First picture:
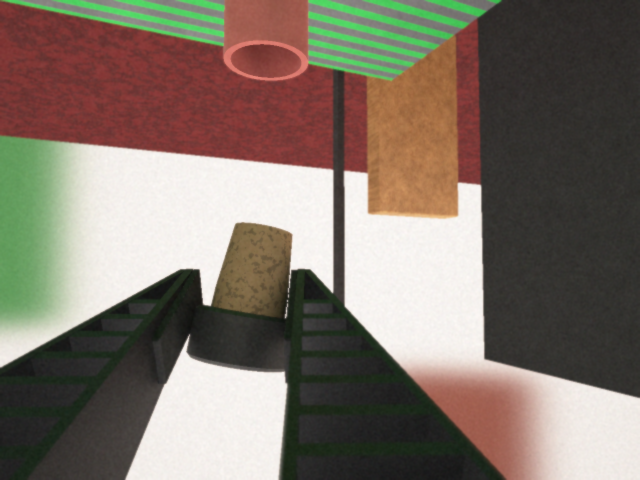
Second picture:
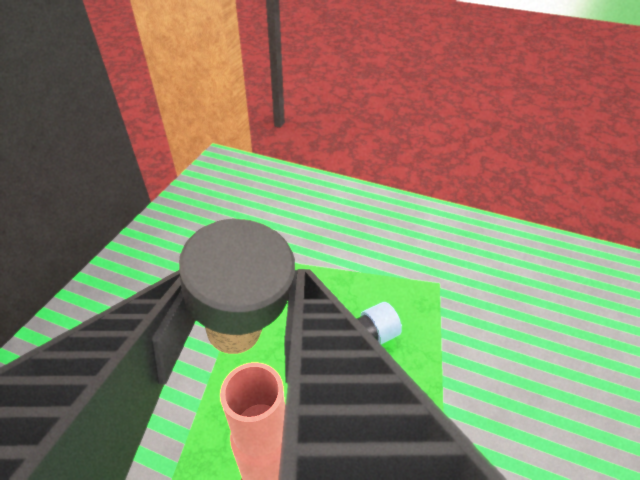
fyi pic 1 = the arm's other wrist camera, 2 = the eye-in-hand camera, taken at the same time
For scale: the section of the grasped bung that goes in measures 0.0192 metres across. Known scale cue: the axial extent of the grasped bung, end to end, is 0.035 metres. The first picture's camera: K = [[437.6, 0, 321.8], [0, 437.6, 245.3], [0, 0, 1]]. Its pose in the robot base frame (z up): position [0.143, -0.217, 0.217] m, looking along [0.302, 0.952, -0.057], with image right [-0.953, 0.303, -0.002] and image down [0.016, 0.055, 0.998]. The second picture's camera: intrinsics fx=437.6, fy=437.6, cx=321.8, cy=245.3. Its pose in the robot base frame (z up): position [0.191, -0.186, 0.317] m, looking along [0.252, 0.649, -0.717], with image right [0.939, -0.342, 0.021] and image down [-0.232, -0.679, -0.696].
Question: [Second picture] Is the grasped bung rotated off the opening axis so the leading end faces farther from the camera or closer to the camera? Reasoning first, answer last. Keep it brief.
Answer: If it were straight, the grasped bung would be seen about 35° from end-on
It's seen about 27° from end-on
Its back end leans 35 - 27 = 8° closer to the camera, so its leading end points farther from the camera
Final answer: Farther

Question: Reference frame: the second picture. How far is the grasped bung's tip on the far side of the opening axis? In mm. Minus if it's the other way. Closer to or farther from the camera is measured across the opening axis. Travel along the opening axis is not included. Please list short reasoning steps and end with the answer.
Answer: The second picture: leading end at [234, 329], opening at [251, 390]
The first picture: leading end at [264, 230], opening at [266, 62]
Let g be the gap along the axis, d the offset away from the second picture's camera, and s the offset to the right in the second picture
s ≈ -1.5 mm
In the second picture it looks 18.3 mm out along the axis: 0.45 g + 0.89 d + 0.01 s = 18.3
In the first picture it looks 42.0 mm out along the axis: 0.9 g + 0.4 d + 0.17 s = 42.0
Solving: g = 48.8 mm, d = -4.1 mm
Final answer: -4.1

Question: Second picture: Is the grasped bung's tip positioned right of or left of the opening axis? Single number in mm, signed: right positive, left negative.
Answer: -1.5
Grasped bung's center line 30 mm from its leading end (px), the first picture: [242, 341]
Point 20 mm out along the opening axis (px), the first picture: [265, 130]
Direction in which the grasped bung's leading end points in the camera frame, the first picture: [0.16, -0.97, 0.16]
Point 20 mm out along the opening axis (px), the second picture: [246, 364]
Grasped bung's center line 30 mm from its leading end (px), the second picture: [238, 272]
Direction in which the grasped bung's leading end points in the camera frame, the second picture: [-0.19, 0.61, 0.77]
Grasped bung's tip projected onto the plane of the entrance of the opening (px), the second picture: [250, 401]
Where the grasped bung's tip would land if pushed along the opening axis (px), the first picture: [265, 54]

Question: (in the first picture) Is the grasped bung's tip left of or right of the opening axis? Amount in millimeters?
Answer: Left, 0.2 mm

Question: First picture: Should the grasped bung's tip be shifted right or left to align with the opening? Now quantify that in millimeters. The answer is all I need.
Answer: Right, 0.2 mm
